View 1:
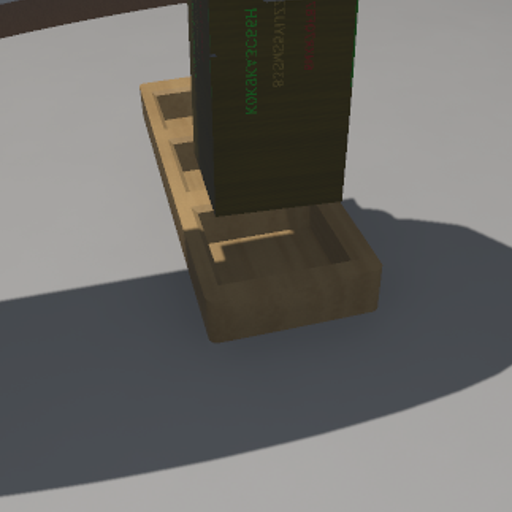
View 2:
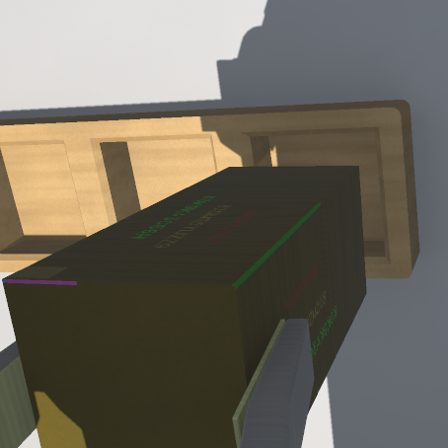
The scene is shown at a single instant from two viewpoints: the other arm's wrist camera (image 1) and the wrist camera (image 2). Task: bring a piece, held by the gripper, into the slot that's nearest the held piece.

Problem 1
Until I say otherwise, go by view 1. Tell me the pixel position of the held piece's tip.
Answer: (264, 175)
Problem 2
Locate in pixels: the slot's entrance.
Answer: (270, 231)
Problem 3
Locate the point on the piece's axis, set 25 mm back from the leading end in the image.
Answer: (265, 107)
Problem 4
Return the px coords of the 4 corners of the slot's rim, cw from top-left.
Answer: (197, 208), (310, 190), (352, 256), (222, 280)
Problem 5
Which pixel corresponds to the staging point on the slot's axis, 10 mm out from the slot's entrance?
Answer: (270, 207)
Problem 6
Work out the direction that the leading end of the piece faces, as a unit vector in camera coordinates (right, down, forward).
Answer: [0.02, 0.77, 0.64]
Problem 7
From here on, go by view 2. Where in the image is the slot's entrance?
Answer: (316, 199)
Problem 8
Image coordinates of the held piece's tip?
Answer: (298, 230)
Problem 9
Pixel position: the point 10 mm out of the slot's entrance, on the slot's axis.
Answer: (306, 208)
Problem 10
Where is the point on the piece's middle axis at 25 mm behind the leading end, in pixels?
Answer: (268, 261)
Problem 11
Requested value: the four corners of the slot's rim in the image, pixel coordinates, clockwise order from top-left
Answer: (247, 137), (373, 133), (384, 259), (265, 258)
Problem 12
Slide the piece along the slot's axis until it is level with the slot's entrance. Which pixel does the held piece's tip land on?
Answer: (323, 205)
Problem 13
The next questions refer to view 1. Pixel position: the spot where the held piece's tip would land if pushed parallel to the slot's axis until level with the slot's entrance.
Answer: (265, 235)
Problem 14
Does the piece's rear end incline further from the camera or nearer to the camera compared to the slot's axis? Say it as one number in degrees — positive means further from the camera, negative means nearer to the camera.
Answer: -1
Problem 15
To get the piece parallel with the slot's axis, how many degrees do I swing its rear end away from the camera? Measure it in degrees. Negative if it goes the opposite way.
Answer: 1
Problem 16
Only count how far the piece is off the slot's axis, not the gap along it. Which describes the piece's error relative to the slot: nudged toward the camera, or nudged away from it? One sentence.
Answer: It's nudged toward the camera.
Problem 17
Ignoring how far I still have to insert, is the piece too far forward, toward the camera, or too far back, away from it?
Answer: It's too far forward.
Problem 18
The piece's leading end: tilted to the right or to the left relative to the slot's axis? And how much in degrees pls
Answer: 2 deg left
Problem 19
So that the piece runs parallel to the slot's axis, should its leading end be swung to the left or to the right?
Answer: Right
